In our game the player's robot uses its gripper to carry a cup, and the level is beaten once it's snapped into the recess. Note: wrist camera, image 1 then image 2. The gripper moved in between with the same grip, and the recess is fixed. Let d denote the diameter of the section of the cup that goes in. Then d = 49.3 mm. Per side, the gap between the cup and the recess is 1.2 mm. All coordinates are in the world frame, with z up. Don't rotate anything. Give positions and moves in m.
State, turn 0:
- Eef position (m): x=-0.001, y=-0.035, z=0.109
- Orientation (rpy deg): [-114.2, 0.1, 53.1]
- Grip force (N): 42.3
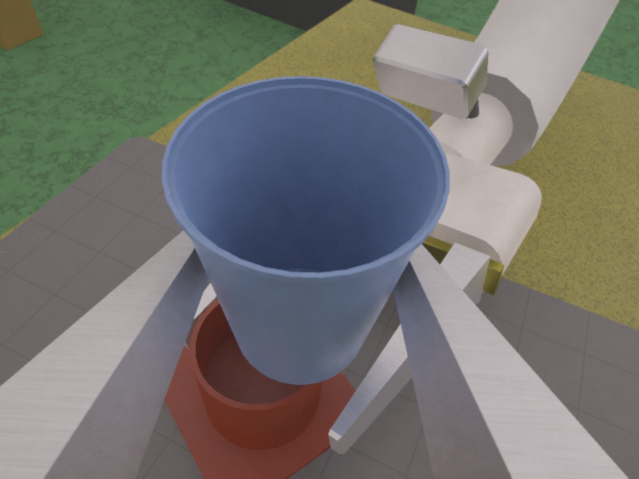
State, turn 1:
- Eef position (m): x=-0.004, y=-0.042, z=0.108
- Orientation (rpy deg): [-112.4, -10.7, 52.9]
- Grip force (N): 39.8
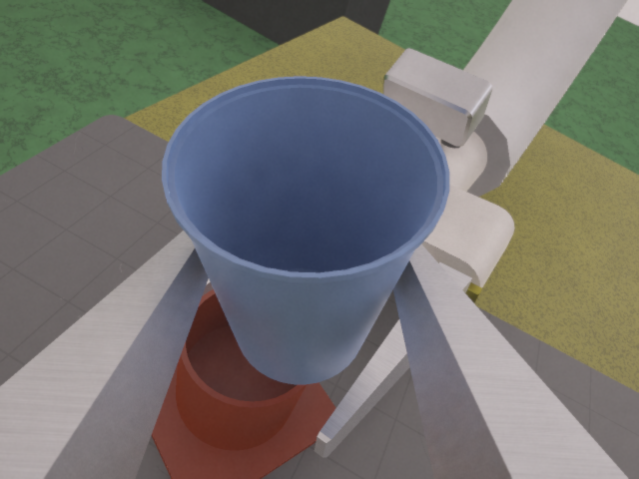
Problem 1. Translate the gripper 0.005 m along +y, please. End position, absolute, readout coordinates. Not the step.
x=-0.004, y=-0.037, z=0.108

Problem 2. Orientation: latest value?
[-112.4, -10.7, 52.9]
